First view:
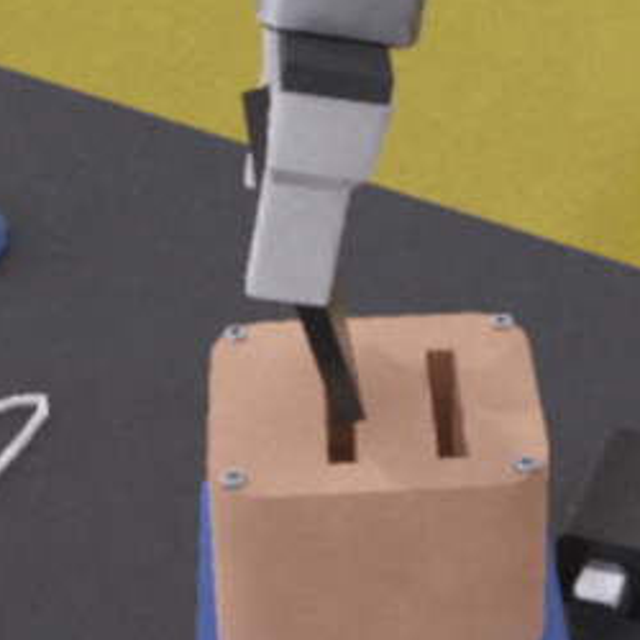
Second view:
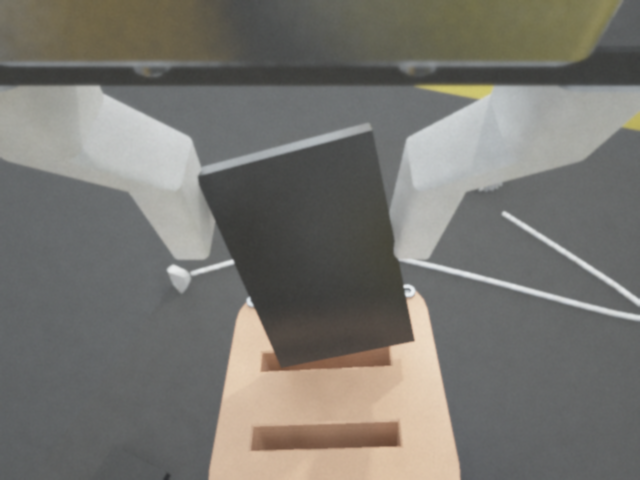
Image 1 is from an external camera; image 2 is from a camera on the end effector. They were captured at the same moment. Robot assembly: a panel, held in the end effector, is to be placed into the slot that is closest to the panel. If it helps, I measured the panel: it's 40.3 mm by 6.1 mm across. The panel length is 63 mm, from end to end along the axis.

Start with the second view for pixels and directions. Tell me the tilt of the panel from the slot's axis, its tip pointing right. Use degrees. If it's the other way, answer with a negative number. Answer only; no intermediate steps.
6

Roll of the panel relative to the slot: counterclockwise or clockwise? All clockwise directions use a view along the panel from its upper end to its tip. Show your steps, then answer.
Across its tip, its midline runs from [282, 360] to [413, 334]
Matched to the slot, that would run from [282, 357] to [414, 337]
So it's rolled about 4° counterclockwise
Final answer: Counterclockwise

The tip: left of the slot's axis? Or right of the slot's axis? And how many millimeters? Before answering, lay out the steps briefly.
Tip at [346, 347], slot at [324, 358]
Gap along the axis ≈ 6.6 mm
Pushed straight in, it lands at [347, 358]
Its miss has a component of 22.8 px right
Scale that way ≈ 3.21 px/mm
Offset = 22.8 / 3.21 = 7.1 mm
Final answer: Right, 7.1 mm

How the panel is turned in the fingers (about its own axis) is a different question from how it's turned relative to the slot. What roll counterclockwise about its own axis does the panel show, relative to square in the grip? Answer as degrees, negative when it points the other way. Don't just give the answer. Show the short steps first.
Across its tip, its midline runs from [282, 360] to [413, 334]
Square in the fingers, that would run from [282, 360] to [413, 335]
So it's rolled about 1° counterclockwise
Final answer: 1

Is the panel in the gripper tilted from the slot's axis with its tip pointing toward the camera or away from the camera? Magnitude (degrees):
Toward, 15 degrees

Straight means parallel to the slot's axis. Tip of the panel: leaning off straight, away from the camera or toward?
Toward

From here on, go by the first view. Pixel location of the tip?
[341, 361]

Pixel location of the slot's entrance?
[340, 405]

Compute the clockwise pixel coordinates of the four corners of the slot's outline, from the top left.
[323, 353], [352, 352], [359, 461], [328, 463]

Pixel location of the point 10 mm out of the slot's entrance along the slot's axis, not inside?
[339, 368]

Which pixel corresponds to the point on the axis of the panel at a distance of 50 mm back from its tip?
[280, 192]

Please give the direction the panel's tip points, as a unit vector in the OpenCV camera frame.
[0.21, 0.78, 0.59]

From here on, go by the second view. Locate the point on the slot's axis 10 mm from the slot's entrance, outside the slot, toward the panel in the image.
[320, 341]

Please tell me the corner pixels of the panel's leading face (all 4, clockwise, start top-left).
[282, 353], [411, 327], [415, 341], [281, 368]

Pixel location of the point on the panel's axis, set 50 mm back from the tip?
[299, 201]

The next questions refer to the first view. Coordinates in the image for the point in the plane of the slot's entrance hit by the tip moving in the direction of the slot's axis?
[341, 386]

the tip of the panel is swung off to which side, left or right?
right

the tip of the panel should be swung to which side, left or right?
left
